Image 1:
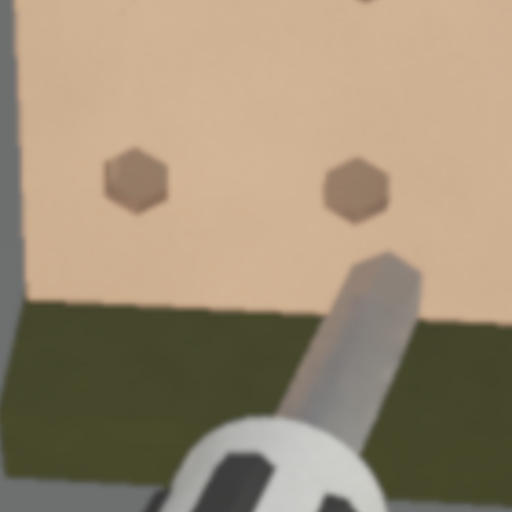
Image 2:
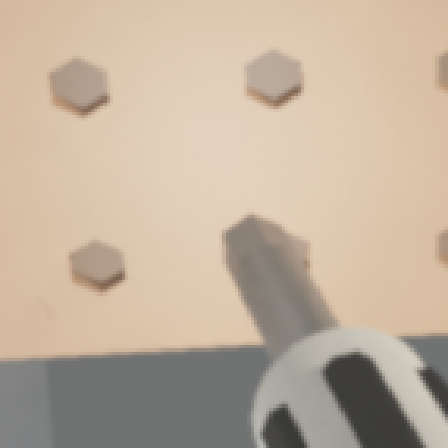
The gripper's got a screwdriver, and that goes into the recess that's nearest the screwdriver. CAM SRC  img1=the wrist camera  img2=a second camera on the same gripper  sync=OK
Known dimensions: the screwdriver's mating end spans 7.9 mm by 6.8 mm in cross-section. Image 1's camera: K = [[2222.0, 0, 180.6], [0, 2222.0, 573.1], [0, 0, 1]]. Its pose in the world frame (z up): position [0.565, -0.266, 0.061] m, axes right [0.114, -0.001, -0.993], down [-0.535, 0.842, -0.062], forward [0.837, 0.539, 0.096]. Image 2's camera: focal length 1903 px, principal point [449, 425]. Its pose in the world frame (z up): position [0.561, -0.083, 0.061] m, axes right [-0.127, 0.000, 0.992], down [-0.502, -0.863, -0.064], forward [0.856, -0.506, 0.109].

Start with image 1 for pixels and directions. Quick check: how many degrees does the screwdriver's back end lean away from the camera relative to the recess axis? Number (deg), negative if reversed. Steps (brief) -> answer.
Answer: Tip at [387, 285]
30 mm back along its center line: [315, 438]
If it were straight, that would be at [374, 436]
The difference has a component of 11.0 px away from the camera
At about 10.3 px/mm, that's 11.0 / 10.3 = 1.1 mm
Its back end leans asin(1.1 / 30) = 2° that way, so its tip points towards the camera
Answer: +2
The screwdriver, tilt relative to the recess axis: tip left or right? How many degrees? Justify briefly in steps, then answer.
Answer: Tip at [387, 285]
30 mm back along its center line: [315, 438]
If it were straight, that would be at [374, 436]
The difference has a component of 59.1 px left
At about 11.79 px/mm, that's 59.1 / 11.79 = 5.0 mm
Its back end leans asin(5.0 / 30) = 10° that way, so its tip points right
Answer: right, 10 degrees
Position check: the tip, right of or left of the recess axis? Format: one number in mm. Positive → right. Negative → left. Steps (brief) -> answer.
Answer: Tip at [387, 285], recess at [356, 191]
Gap along the axis ≈ 37.1 mm
Pushed straight in, it lands at [400, 141]
Its miss has a component of 38.0 px right
Scale that way ≈ 9.04 px/mm
Offset = 38.0 / 9.04 = 4.2 mm
Answer: +4.2
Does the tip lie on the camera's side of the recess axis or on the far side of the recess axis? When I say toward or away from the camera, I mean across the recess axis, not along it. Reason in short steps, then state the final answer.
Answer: Image 1: tip at [387, 285], recess at [356, 191]
Image 2: tip at [252, 243], recess at [273, 79]
Let g be the gap along the axis, d the offset away from image 1's camera, and s the offset to the right in image 1
s ≈ 4.2 mm
In image 1 it looks 8.5 mm out along the axis: 0.39 g + 0.92 d - 0.02 s = 8.5
In image 2 it looks 18.0 mm out along the axis: 0.34 g - 0.93 d - 0.13 s = 18.0
Solving: g = 37.1 mm, d = -6.4 mm
Answer: camera's side
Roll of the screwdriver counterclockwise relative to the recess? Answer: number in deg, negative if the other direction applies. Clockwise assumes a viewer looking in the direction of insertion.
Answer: 0
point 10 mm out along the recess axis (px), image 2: [277, 106]
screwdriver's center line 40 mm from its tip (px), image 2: [337, 399]
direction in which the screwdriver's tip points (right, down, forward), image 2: [-0.29, -0.46, 0.84]
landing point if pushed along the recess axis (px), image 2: [241, 125]
